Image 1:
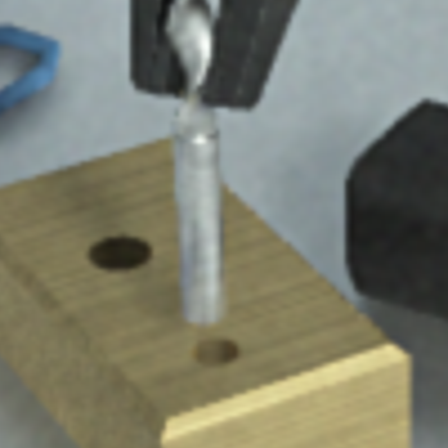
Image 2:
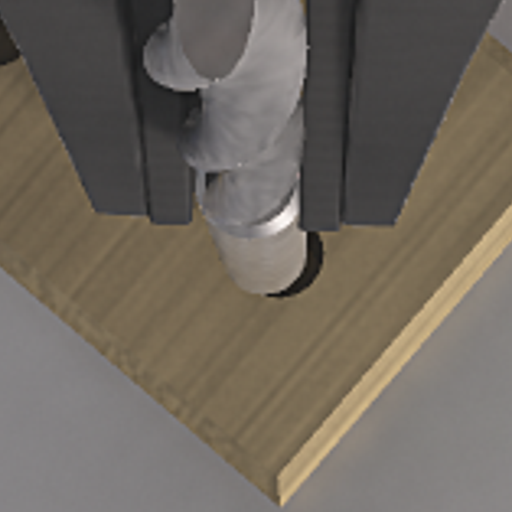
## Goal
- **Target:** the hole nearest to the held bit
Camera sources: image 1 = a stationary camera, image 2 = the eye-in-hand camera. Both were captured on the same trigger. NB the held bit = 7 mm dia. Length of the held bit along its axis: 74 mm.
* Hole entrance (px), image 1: (215, 351)
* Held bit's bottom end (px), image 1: (204, 315)
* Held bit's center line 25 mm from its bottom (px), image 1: (197, 176)
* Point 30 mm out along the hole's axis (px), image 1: (207, 186)
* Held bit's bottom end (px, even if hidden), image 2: (263, 252)
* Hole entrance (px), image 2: (279, 253)
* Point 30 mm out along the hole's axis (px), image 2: (272, 195)
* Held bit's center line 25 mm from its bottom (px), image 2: (254, 203)
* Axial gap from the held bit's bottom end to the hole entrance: 7.0 mm
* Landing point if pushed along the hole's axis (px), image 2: (265, 263)
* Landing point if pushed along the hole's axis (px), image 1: (206, 353)
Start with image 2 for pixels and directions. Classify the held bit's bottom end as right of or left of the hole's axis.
Left
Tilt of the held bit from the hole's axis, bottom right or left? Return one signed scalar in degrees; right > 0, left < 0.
0
